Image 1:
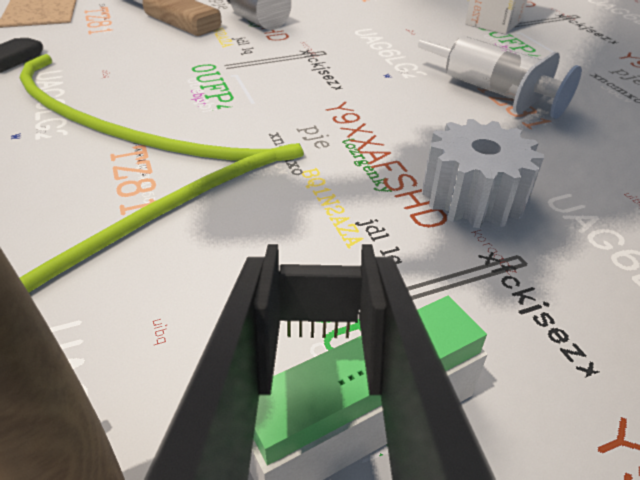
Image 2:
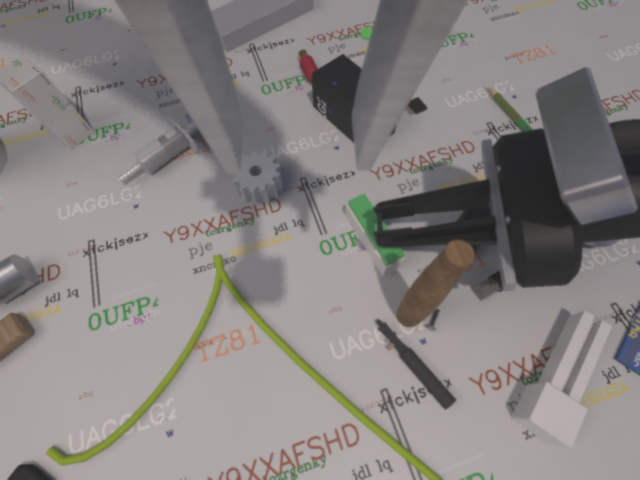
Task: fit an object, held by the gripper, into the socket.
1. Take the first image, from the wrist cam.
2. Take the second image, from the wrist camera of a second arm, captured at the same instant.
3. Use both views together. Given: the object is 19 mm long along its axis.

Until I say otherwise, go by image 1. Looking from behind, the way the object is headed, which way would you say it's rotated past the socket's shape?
Clockwise.
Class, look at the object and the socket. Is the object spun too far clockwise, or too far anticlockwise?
clockwise
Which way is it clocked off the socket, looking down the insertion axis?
Clockwise
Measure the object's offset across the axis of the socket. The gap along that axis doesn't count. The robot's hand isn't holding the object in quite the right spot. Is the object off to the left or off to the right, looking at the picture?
It's off to the left.
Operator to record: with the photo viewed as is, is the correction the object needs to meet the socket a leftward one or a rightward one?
Rightward
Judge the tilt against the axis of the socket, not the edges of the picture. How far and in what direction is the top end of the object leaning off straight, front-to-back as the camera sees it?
4.9° away from the camera
